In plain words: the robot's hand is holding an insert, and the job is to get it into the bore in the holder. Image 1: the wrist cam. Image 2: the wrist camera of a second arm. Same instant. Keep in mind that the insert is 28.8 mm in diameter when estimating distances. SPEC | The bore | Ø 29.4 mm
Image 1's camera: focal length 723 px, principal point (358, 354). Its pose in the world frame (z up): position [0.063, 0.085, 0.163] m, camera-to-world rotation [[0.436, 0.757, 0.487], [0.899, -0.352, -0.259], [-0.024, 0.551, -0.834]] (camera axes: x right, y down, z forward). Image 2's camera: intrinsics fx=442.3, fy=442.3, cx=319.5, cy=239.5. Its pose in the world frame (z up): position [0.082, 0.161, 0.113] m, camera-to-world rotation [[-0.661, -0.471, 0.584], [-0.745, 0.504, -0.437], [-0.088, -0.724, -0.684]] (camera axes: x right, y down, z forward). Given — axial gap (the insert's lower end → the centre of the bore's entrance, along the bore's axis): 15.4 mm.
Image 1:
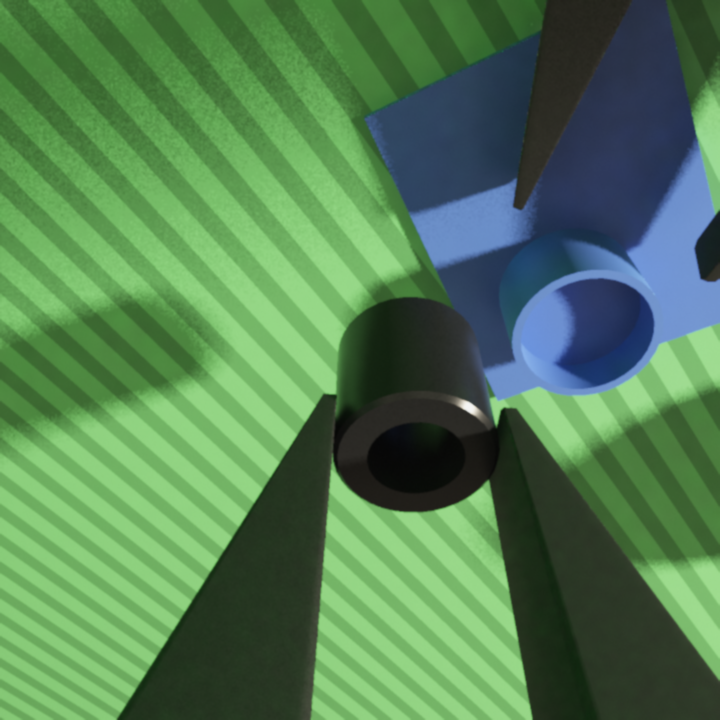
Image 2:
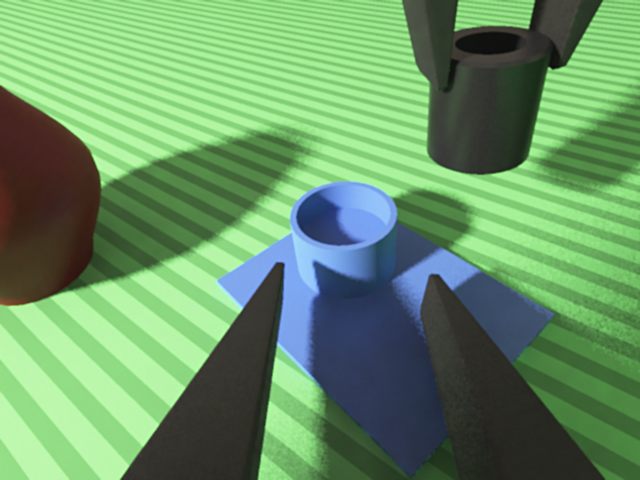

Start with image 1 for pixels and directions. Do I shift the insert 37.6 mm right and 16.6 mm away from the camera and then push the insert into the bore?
Not yet. Swing the insert's tail end 3 deg towards the camera, pivoting on its leading end. Then make that move, and slide it straight in.
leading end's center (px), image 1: (407, 356)
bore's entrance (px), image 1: (587, 336)
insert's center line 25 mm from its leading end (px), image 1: (414, 440)
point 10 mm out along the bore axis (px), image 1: (598, 361)
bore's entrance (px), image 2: (342, 212)
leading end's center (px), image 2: (476, 147)
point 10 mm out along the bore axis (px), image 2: (341, 187)
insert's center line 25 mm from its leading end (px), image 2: (487, 61)
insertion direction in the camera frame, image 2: [0.09, 0.72, 0.68]
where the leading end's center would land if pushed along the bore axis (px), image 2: (469, 189)
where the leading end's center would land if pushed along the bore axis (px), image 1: (405, 318)
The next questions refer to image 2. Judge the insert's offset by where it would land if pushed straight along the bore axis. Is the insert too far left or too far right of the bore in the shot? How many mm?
Right, 38.6 mm
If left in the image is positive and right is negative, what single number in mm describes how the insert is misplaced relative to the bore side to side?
-38.6 mm
